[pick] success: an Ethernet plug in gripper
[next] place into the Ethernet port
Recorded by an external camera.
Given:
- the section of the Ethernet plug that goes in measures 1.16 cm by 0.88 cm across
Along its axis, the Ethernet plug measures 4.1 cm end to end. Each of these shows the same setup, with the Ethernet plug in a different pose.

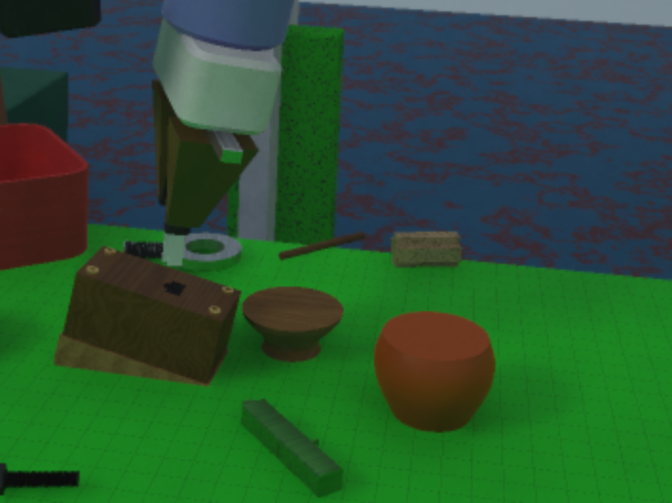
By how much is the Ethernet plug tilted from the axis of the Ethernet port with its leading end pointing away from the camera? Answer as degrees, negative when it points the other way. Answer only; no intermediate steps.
-1
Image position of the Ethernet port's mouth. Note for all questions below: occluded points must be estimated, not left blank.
[175, 288]
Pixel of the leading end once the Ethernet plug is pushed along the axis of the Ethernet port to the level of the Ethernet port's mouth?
[167, 288]
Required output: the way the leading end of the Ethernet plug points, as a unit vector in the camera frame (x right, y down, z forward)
[-0.10, 0.98, 0.18]
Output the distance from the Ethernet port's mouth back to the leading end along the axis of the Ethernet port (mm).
13.6 mm

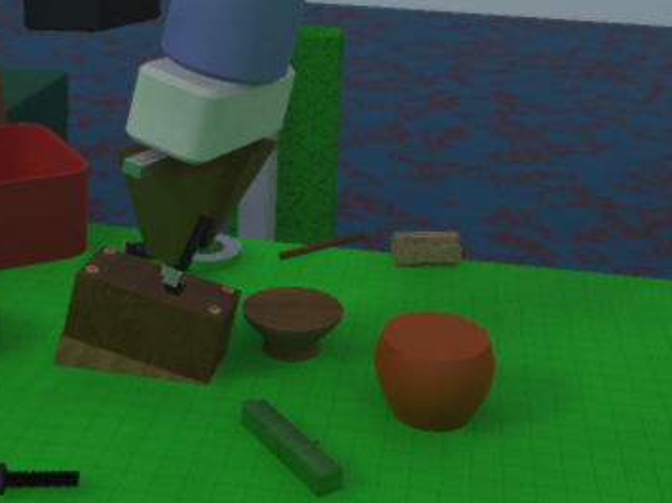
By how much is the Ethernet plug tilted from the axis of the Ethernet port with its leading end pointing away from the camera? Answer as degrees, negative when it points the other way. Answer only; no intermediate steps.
31
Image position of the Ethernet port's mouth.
[175, 288]
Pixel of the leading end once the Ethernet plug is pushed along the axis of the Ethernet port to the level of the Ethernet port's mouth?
[170, 287]
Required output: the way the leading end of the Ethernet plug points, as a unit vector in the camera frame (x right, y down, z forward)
[-0.25, 0.70, 0.67]
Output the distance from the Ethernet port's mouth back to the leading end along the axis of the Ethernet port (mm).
6.2 mm

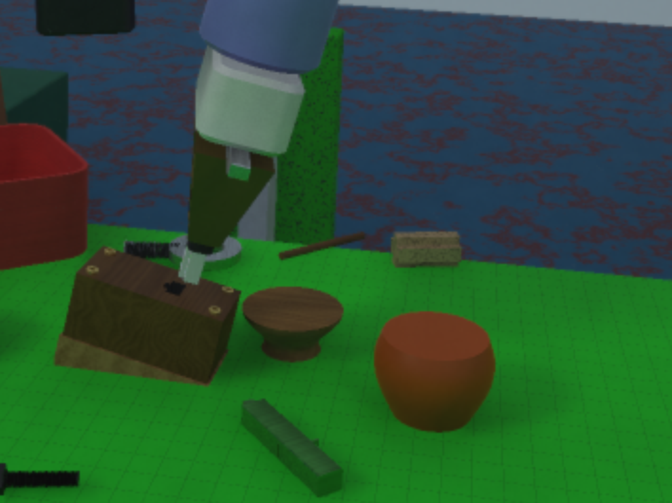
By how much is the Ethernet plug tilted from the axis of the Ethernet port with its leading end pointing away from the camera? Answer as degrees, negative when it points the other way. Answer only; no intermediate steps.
-1
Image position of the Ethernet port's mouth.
[175, 288]
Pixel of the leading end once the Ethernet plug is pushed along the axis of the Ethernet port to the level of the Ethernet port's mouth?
[186, 292]
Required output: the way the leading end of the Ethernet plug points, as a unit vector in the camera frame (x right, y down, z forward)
[-0.29, 0.94, 0.17]
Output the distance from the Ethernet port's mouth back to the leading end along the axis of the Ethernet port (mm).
7.5 mm

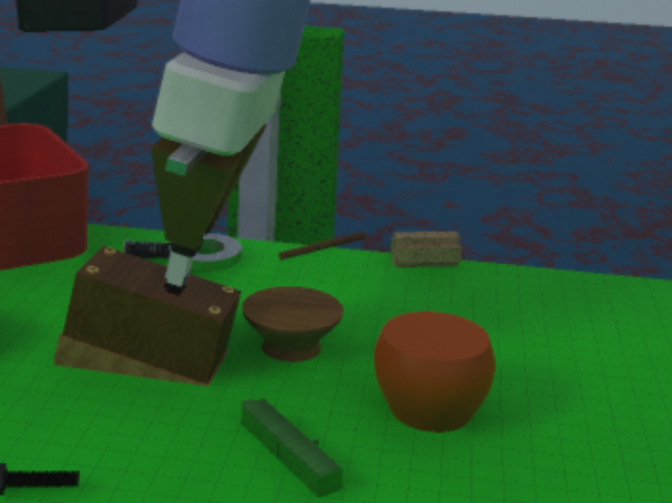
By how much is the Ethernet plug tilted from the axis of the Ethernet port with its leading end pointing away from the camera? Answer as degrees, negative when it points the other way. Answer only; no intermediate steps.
0
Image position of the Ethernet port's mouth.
[175, 288]
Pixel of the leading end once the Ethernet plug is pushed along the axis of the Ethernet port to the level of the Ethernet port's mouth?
[175, 288]
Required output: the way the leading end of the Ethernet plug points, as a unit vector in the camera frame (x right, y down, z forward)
[-0.24, 0.95, 0.19]
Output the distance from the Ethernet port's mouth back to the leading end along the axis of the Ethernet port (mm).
4.3 mm

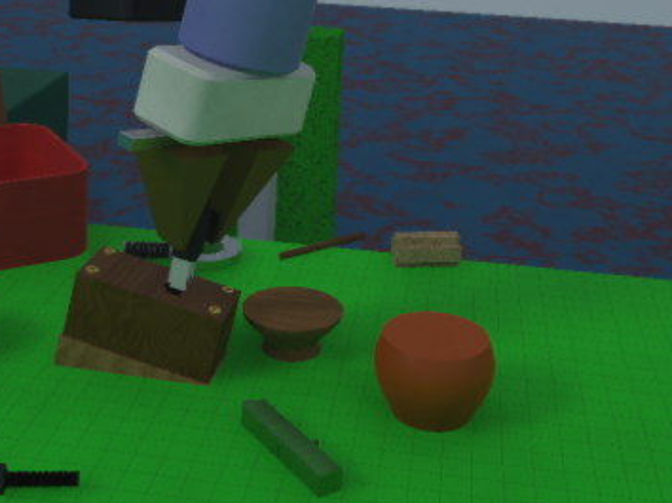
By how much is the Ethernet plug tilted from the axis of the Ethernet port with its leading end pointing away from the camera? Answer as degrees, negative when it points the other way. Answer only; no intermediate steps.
3
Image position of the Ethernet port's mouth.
[175, 288]
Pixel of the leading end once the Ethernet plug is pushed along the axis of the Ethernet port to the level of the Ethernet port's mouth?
[179, 290]
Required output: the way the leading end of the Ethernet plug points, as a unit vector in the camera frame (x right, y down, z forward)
[-0.21, 0.95, 0.25]
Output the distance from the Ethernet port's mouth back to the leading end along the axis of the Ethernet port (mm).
3.7 mm

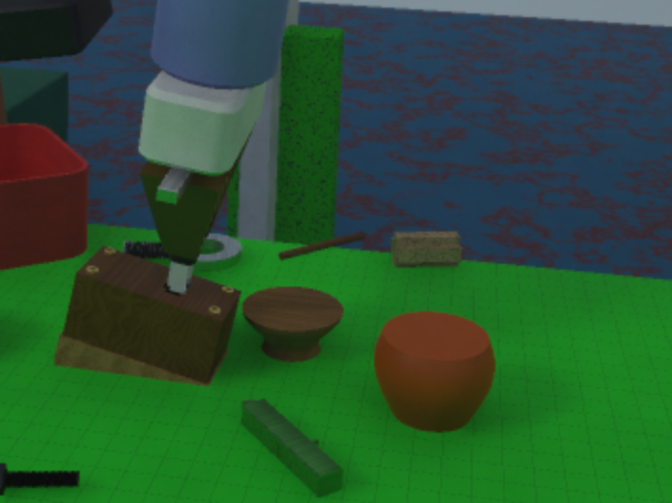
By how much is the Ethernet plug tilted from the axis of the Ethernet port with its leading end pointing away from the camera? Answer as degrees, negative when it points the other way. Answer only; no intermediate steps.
6
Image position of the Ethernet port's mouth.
[175, 288]
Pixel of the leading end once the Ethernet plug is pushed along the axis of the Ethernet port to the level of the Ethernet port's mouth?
[180, 287]
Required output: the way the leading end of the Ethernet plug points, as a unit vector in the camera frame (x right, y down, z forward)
[-0.16, 0.94, 0.29]
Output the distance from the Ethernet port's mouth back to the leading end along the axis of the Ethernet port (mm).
1.0 mm

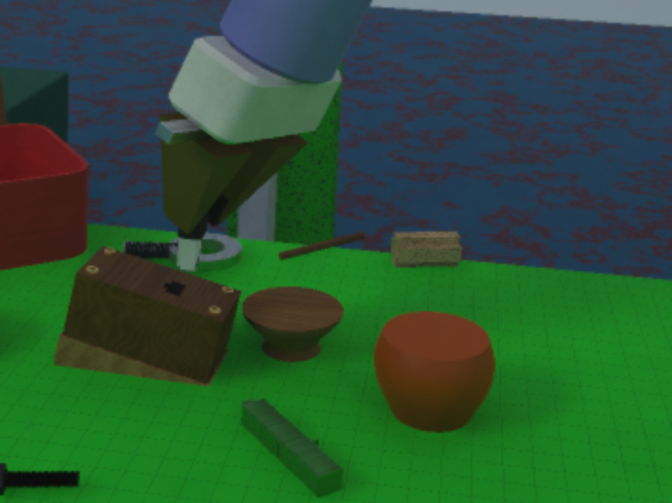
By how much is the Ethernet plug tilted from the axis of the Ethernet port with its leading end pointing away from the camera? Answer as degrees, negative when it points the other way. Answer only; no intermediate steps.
-2
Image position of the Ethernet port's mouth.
[175, 288]
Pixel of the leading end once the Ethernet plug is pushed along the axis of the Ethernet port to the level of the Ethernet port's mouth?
[185, 286]
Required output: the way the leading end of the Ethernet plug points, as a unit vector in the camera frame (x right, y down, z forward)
[-0.08, 0.98, 0.16]
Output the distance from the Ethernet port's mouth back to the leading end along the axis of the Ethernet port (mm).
10.3 mm

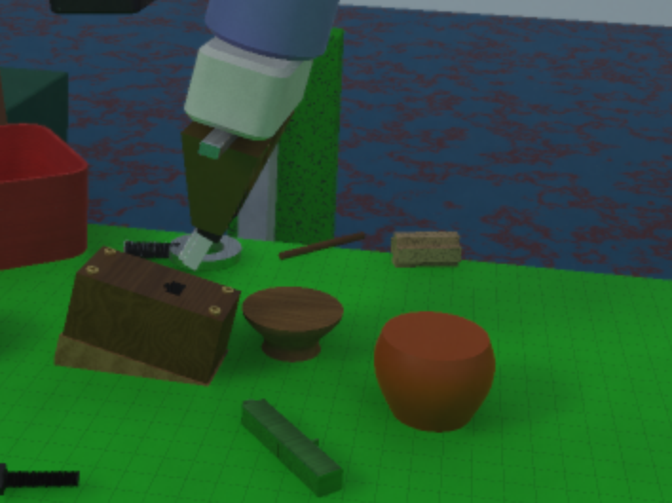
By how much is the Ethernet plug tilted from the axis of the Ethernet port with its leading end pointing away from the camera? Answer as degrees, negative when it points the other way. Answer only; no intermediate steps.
-11
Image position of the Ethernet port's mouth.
[175, 288]
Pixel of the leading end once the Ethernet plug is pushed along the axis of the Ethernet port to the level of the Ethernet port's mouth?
[181, 292]
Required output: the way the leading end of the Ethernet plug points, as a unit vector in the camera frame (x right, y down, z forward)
[-0.52, 0.85, -0.02]
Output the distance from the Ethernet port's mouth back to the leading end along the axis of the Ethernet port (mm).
14.2 mm
